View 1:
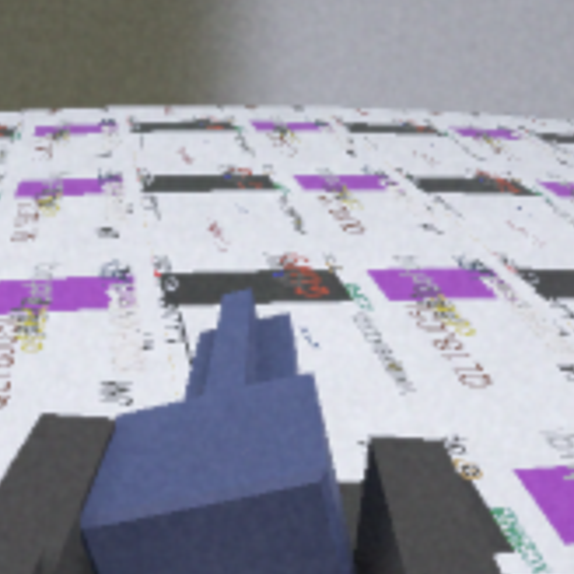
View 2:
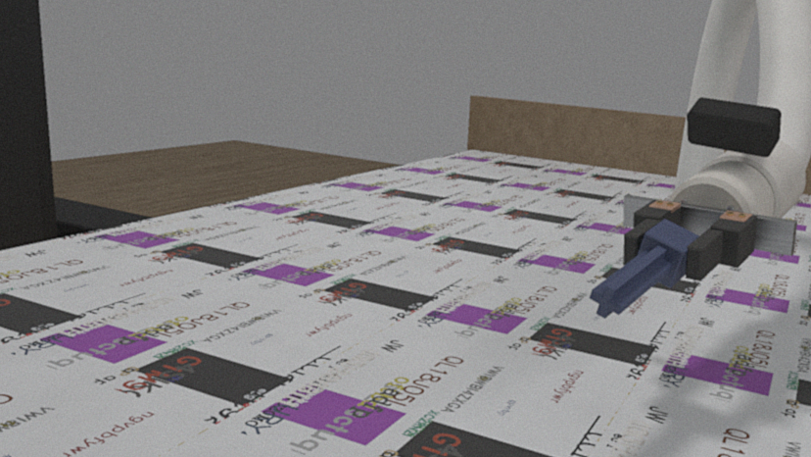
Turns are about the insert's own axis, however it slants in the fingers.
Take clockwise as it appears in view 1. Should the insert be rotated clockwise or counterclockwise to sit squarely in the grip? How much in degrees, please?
clockwise, 17°

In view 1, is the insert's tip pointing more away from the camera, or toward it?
away
